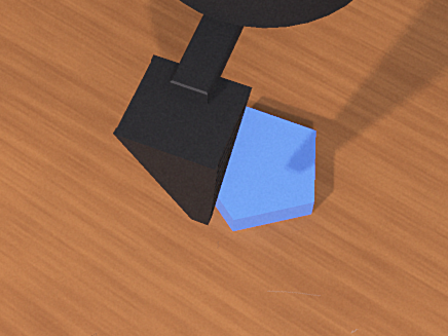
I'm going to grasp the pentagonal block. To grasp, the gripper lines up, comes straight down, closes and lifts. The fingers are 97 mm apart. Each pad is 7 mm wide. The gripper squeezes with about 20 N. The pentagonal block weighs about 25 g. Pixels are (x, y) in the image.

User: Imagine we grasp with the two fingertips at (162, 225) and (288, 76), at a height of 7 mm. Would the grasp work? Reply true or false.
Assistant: true
